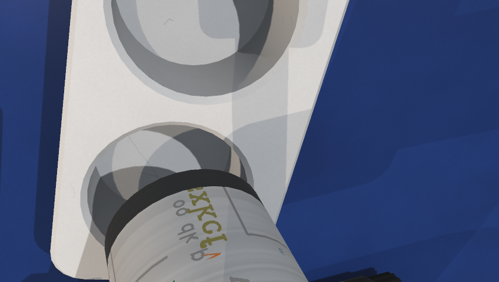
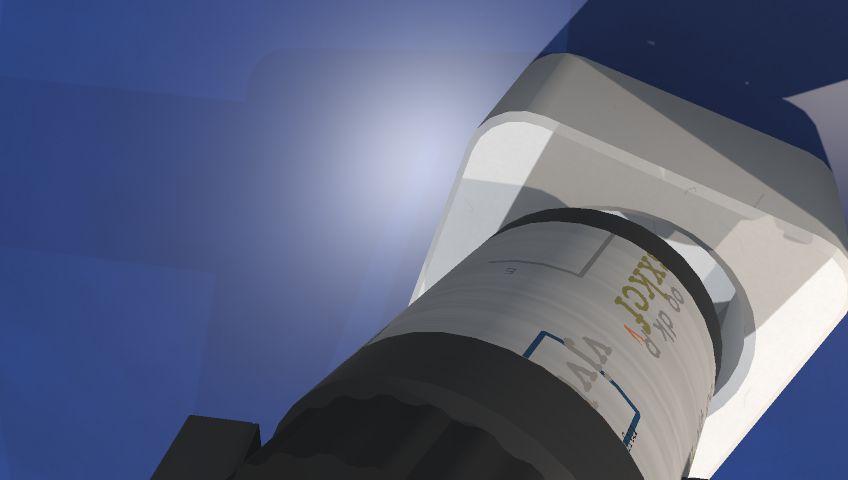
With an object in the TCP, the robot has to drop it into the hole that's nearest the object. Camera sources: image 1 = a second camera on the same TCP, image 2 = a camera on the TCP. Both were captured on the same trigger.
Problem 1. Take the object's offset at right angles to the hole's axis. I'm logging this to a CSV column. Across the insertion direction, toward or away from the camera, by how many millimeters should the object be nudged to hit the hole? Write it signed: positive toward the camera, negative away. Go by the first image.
6.0
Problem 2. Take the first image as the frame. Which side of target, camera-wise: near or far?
Far.
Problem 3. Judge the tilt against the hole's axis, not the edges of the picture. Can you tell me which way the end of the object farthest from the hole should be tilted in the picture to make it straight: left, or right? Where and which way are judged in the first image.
Left
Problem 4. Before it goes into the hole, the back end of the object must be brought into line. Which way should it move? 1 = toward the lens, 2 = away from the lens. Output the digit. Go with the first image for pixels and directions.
1
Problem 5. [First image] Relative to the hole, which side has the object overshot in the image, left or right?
Right
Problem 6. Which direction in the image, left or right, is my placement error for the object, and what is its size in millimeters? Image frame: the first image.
Right, 3.3 mm
